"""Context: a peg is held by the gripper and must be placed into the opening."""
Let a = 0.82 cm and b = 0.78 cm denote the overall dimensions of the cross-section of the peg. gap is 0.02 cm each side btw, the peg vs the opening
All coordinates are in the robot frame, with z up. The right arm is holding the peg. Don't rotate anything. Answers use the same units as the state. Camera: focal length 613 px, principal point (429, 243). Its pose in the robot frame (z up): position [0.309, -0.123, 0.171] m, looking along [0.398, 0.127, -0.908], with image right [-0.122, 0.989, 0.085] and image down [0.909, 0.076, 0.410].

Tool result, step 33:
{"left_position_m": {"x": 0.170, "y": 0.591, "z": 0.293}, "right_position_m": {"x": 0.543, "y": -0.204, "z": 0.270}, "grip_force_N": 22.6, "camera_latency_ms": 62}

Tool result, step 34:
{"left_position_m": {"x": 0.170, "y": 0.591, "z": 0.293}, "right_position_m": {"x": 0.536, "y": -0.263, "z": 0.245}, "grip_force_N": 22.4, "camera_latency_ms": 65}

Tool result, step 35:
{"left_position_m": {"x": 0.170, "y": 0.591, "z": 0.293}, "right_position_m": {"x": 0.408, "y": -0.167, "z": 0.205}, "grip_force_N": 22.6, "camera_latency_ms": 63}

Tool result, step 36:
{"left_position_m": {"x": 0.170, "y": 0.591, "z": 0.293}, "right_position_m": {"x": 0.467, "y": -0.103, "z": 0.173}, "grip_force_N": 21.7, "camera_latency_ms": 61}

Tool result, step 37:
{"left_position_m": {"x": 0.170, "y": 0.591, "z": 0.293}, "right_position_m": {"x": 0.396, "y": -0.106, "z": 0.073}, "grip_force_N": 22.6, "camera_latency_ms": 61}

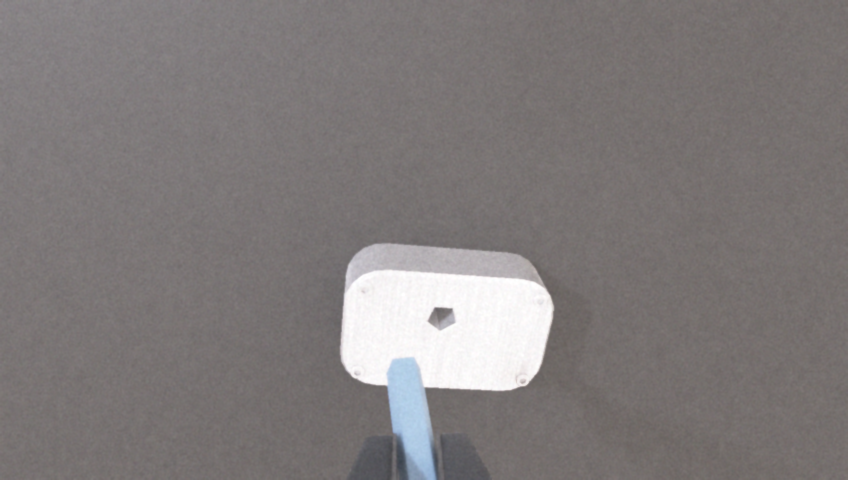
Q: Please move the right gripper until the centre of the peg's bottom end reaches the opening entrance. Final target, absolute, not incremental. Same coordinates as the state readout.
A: {"x": 0.402, "y": -0.092, "z": 0.039}
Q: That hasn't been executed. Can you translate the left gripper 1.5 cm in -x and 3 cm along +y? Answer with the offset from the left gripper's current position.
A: {"x": -0.015, "y": 0.030, "z": 0.000}
